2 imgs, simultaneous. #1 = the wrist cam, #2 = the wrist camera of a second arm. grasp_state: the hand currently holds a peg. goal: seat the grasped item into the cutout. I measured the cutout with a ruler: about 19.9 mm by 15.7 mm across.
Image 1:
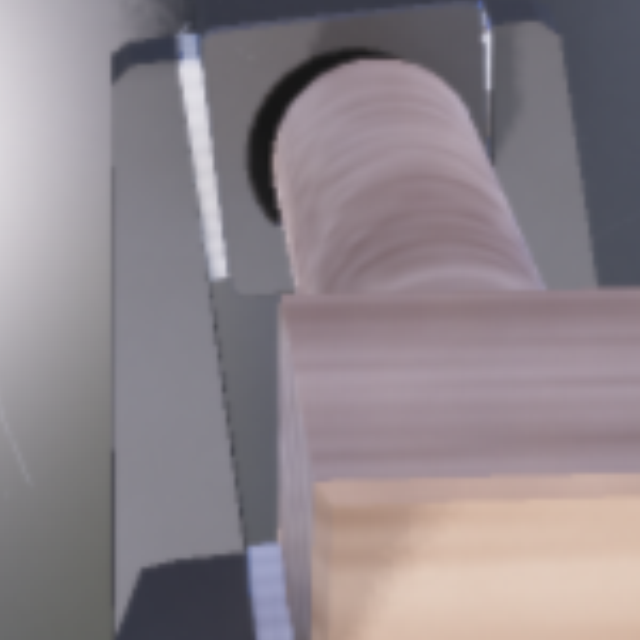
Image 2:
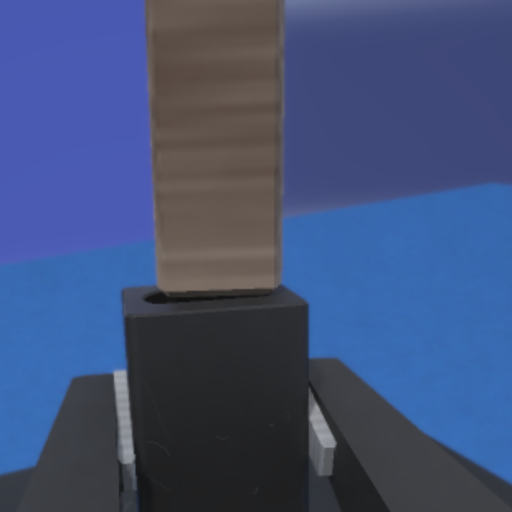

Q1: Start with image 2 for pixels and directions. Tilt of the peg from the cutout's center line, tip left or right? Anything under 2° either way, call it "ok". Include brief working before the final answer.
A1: Tip at (219, 290)
30 mm back along its center line: (215, 85)
If it were straight, that would be at (211, 86)
The difference has a component of 3.8 px right
At about 6.9 px/mm, that's 3.8 / 6.9 = 0.6 mm
Its tail end leans asin(0.6 / 30) = 1° that way, so its tip points left
Final answer: ok
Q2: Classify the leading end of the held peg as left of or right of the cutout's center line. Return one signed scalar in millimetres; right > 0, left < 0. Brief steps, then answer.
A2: Tip at (219, 290), cutout at (206, 293)
Gap along the axis ≈ 0.5 mm
Pushed straight in, it lands at (219, 293)
Its miss has a component of 12.9 px right
Scale that way ≈ 6.34 px/mm
Offset = 12.9 / 6.34 = 2.0 mm
Final answer: 2.0
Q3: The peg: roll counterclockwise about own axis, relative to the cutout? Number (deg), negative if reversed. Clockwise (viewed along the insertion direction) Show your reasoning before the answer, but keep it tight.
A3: Across its tip, its midline runs from (165, 292) to (273, 288)
Matched to the cutout, that would run from (165, 293) to (272, 286)
So it's rolled about 6° clockwise
Final answer: -6
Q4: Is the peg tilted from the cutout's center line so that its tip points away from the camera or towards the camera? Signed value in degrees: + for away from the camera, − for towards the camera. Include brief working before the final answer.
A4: If it were straight, the peg would be seen about 81° from end-on
It's seen about 78° from end-on
Its tail end leans 81 - 78 = 3° towards the camera, so its tip points away from the camera
Final answer: 3
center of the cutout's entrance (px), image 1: (352, 156)
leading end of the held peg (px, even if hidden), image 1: (374, 156)
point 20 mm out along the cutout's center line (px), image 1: (372, 229)
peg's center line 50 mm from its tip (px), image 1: (449, 397)
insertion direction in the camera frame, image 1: [-0.08, -0.55, 0.83]
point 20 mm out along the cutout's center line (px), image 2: (200, 161)
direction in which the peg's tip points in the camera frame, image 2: [0.05, 0.94, 0.33]
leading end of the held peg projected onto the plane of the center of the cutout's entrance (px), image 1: (373, 154)
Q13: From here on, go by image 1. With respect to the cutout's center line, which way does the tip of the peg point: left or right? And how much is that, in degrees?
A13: 0°
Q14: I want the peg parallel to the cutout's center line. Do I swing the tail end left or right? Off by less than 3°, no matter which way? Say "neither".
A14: neither
